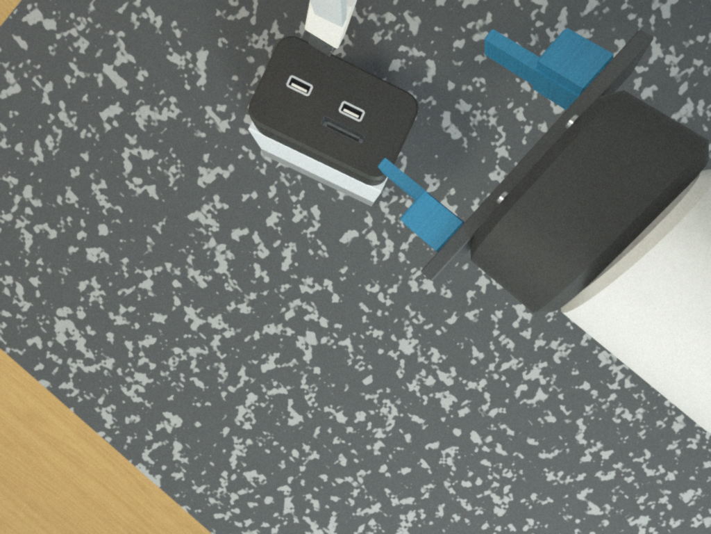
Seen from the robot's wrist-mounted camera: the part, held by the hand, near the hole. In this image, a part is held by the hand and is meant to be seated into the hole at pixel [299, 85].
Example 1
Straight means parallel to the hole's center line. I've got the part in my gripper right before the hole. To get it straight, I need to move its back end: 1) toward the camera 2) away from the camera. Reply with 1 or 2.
1
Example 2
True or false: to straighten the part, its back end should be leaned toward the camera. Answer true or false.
true
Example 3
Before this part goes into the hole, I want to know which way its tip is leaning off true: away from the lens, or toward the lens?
Toward the lens
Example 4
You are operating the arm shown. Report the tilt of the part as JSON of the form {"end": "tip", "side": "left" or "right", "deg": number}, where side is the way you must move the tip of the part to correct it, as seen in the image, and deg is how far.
{"end": "tip", "side": "right", "deg": 11}
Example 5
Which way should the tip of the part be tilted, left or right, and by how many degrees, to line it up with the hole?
Right, 11 degrees
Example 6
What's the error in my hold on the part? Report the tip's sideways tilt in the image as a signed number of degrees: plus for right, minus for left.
-11°
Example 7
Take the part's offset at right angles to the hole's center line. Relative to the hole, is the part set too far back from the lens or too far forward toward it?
Too far back from the lens, 3.4 mm.
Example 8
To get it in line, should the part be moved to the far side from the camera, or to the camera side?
To the camera side, 3.4 mm.
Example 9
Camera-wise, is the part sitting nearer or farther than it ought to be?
farther
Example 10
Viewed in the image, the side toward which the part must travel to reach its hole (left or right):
Left
